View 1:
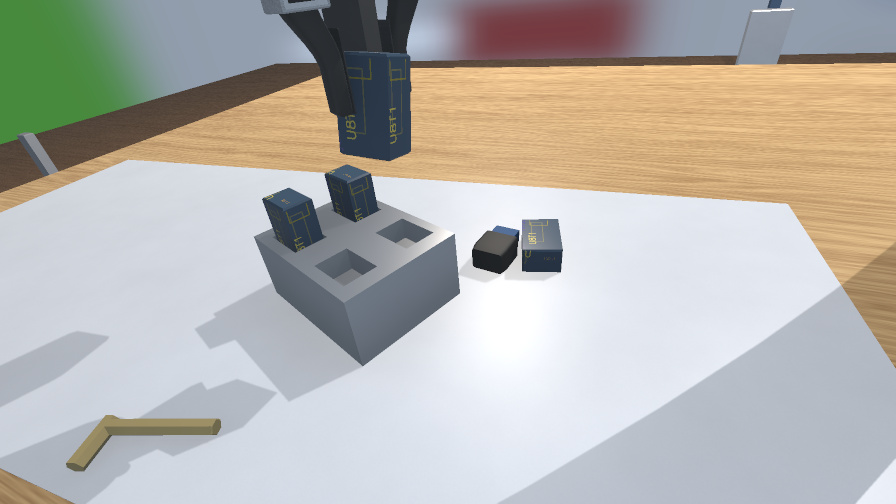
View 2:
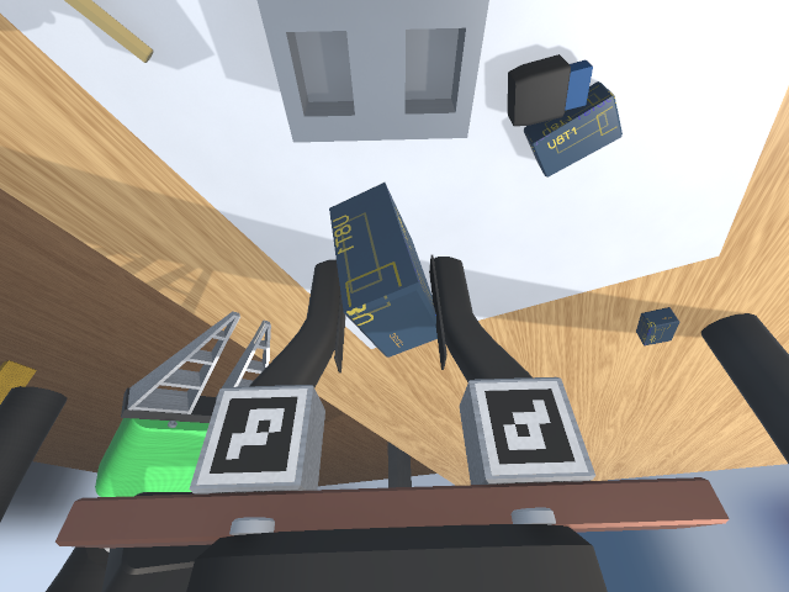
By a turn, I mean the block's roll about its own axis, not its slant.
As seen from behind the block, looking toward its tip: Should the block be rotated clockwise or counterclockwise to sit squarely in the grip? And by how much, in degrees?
20 degrees clockwise
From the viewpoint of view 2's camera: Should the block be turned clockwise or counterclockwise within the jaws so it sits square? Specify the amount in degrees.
20 degrees clockwise
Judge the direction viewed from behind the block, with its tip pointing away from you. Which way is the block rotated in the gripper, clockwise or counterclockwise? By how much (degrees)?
20 degrees counterclockwise
